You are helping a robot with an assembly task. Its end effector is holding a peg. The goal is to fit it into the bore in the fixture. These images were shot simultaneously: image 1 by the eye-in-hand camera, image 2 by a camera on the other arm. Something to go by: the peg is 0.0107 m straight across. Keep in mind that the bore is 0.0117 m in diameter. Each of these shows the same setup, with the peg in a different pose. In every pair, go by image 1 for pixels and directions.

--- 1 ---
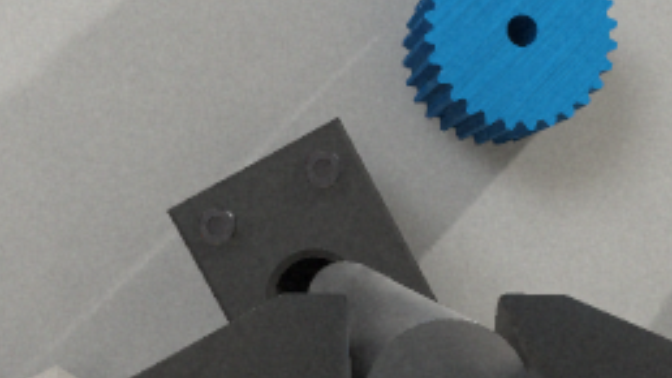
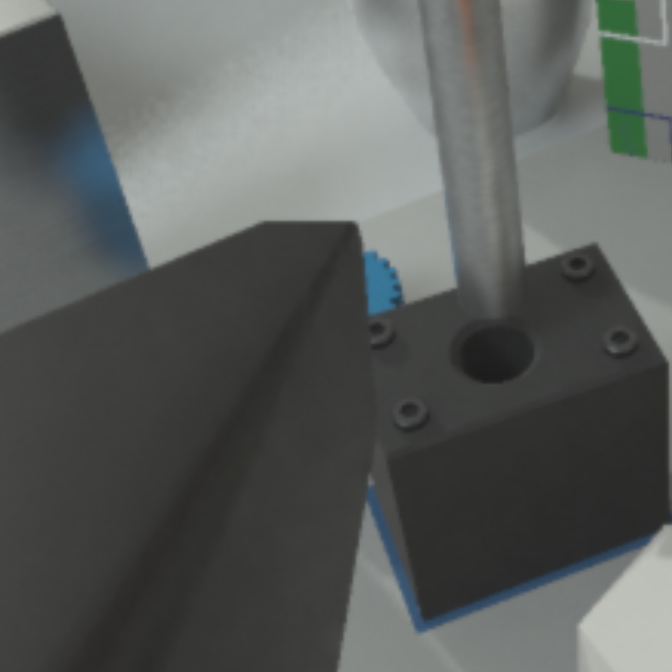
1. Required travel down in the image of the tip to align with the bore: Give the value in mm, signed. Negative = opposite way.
0.4
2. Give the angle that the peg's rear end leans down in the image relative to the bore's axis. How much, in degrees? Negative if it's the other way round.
0
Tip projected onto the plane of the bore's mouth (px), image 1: [345, 295]

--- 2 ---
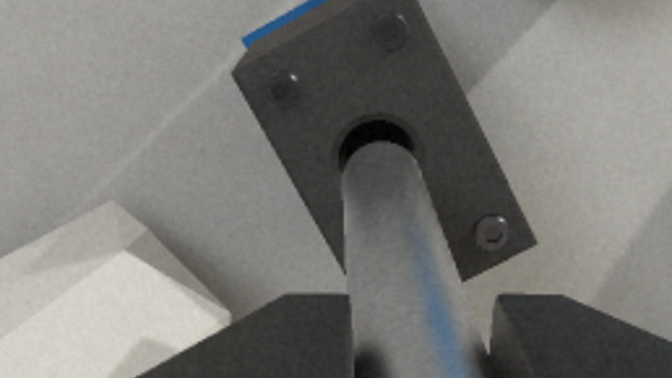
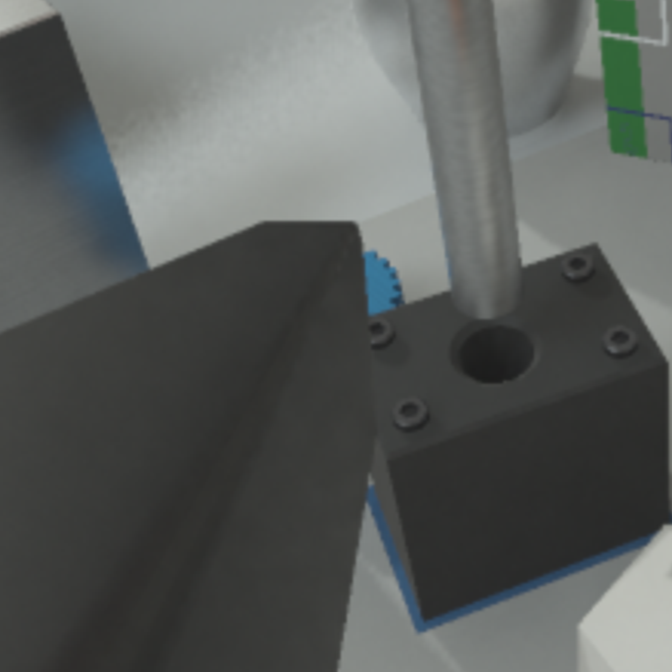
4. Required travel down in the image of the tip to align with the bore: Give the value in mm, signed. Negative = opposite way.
0.0
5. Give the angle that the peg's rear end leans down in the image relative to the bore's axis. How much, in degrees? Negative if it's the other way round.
0
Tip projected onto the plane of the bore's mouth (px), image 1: [377, 161]

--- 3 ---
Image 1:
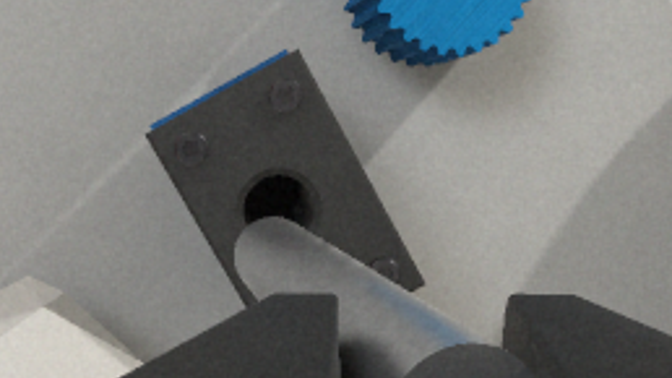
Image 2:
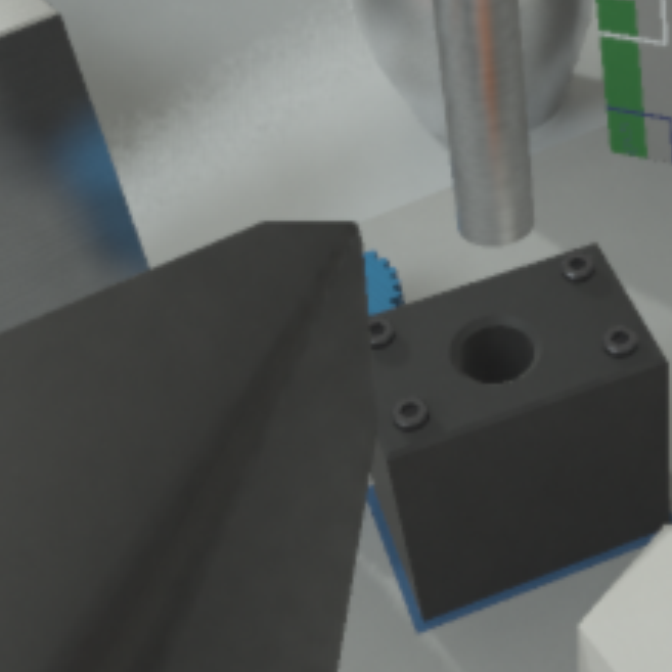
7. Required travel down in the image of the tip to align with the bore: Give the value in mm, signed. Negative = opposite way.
-3.1
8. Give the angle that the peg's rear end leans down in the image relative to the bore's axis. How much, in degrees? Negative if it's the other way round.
0
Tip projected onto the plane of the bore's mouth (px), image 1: [264, 230]

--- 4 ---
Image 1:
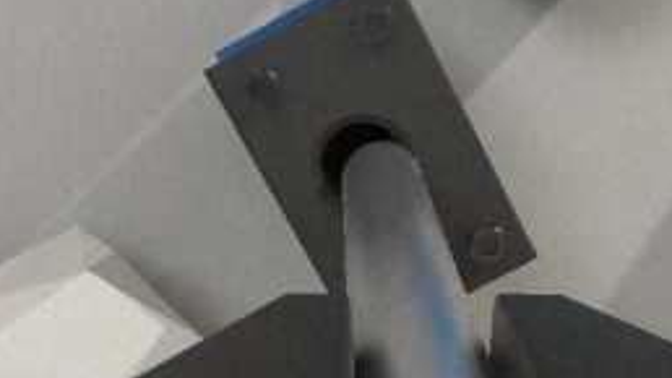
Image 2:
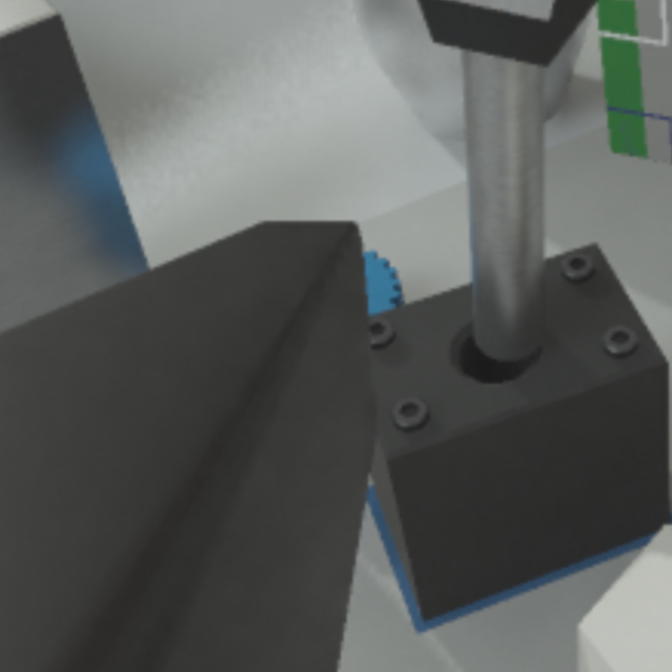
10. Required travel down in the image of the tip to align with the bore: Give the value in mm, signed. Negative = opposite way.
-1.8
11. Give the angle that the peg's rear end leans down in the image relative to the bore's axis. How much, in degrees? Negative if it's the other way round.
4
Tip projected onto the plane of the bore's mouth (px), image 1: [381, 179]
